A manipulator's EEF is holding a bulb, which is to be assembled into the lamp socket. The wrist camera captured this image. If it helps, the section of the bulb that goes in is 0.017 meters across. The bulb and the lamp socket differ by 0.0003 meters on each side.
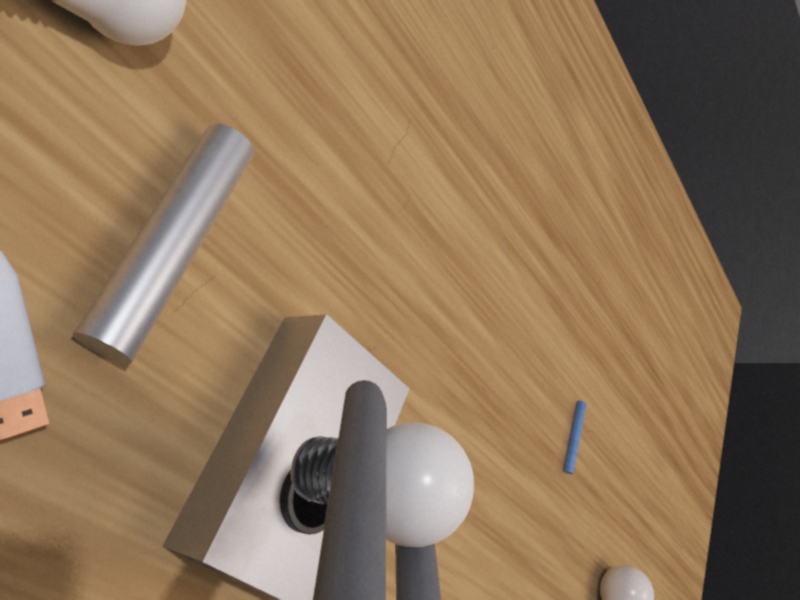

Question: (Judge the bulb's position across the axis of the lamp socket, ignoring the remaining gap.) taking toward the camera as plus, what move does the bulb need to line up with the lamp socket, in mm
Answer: -14.4 mm
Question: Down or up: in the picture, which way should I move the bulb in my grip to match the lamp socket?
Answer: down
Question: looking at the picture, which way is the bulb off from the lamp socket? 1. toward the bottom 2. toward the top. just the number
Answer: 2
